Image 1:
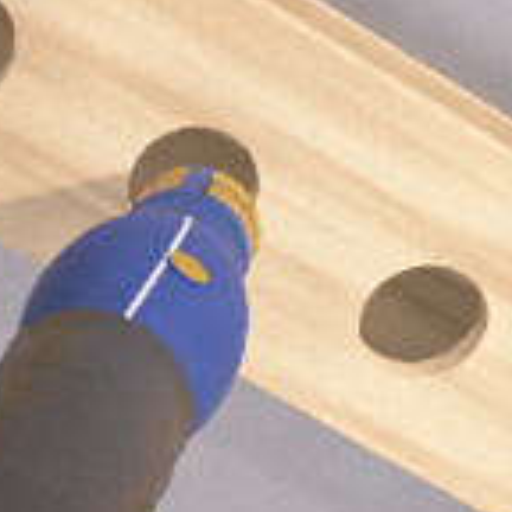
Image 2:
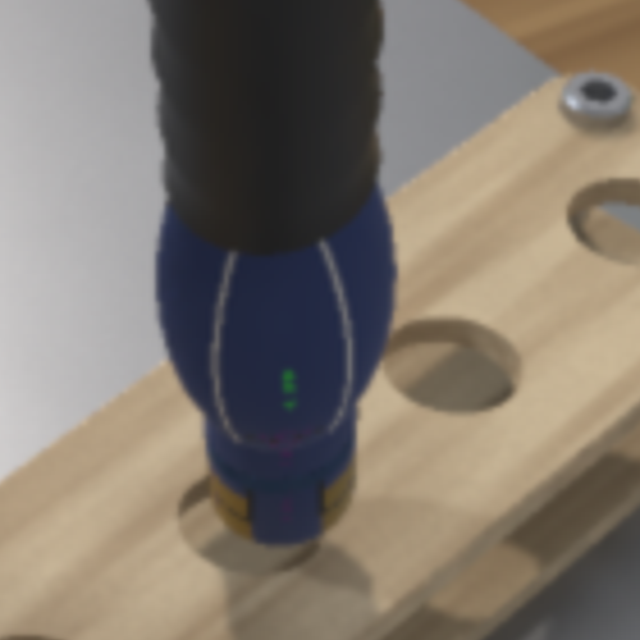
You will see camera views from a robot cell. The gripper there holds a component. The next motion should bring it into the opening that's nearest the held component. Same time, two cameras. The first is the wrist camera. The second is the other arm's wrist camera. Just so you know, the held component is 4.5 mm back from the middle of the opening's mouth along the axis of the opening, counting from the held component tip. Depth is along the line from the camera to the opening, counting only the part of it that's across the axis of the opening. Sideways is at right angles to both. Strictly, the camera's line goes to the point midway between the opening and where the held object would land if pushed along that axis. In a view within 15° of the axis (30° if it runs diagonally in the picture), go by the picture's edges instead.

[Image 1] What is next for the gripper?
Swing the component's back end 14° right and 13° farther from the camera, pivoting on its leading end. Shift the component 0.7 mm right and 1.7 mm closer to the camera. Then push it straight in.
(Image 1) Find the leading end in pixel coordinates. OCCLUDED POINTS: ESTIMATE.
(197, 226)
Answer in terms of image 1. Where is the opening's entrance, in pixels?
(193, 187)
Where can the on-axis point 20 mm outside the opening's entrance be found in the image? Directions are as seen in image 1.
(225, 288)
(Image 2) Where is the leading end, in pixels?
(282, 485)
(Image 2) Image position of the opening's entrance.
(251, 520)
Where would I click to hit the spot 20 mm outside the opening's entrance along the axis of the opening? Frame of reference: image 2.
(291, 327)
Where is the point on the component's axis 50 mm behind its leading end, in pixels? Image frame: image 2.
(267, 78)
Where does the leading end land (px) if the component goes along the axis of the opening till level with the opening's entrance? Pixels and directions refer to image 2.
(273, 526)
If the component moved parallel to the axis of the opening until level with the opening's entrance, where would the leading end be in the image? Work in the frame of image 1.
(190, 205)
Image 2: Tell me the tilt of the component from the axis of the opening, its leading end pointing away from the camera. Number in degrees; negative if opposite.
18
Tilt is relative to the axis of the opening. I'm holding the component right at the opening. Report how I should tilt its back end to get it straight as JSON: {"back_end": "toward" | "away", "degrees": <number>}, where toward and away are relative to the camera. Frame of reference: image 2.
{"back_end": "away", "degrees": 18}
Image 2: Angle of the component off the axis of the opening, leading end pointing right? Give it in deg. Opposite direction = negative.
7
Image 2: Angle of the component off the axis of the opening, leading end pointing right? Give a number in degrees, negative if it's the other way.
7
